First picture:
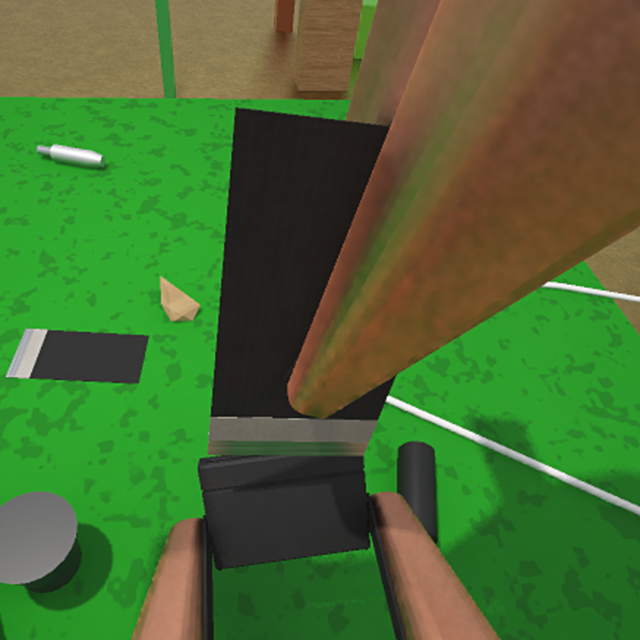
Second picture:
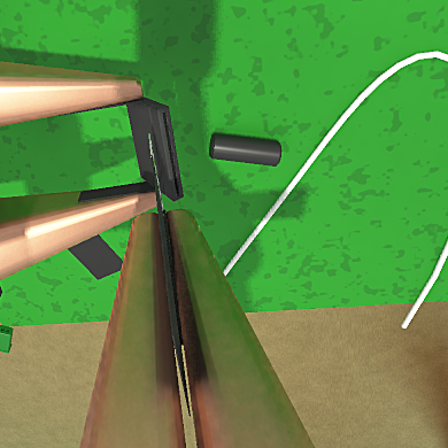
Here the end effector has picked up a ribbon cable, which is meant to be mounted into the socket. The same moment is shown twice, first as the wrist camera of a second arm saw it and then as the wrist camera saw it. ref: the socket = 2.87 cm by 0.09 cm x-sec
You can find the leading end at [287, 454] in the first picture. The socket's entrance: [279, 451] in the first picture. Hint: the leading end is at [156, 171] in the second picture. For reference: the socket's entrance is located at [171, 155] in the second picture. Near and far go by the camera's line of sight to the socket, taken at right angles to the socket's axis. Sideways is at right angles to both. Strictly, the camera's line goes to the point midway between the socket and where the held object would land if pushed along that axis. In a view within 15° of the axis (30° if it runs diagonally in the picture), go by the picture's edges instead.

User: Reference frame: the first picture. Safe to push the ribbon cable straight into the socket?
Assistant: Not yet. Tilt the ribbon cable's tail end 13° left and 27° away from the camera, pivoting on its leading end. Turn it 2° clockwise, as seen from its tail end. Move the ribbon cable 1.3 mm left and 7.7 mm away from the camera. Then slide it straight in.

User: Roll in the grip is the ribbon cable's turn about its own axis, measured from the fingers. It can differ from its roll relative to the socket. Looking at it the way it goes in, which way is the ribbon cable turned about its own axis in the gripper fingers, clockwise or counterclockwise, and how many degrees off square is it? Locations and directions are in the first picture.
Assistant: 2° counterclockwise

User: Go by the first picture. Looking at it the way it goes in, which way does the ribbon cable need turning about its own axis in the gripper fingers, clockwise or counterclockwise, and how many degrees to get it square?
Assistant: 2° clockwise
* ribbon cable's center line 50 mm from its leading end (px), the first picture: [354, 188]
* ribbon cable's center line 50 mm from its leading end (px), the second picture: [177, 339]
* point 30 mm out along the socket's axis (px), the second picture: [235, 192]
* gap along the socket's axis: 3.1 mm
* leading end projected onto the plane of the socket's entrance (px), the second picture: [151, 168]
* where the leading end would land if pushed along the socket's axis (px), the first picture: [289, 469]

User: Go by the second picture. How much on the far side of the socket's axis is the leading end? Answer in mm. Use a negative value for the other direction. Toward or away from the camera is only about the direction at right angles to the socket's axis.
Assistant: -4.2
